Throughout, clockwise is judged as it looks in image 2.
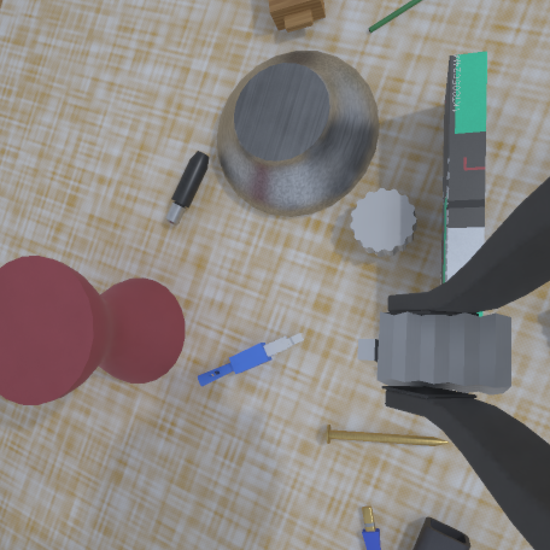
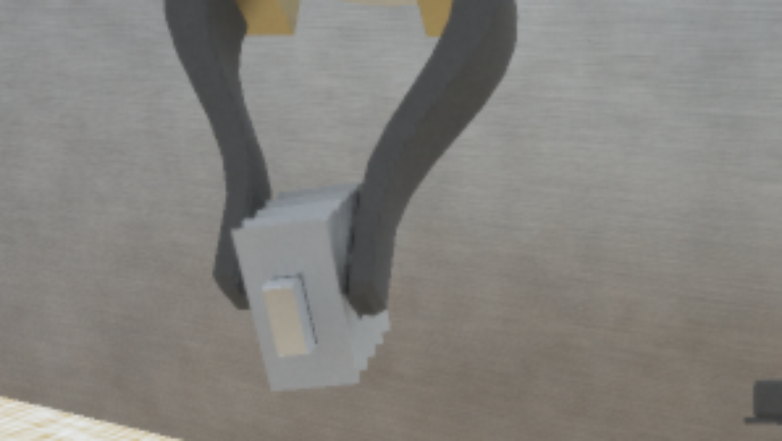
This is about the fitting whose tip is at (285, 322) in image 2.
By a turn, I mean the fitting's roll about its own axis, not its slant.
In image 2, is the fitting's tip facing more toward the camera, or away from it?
Toward
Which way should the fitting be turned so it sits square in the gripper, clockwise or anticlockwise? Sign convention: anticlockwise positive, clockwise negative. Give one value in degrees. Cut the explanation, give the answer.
-8.7
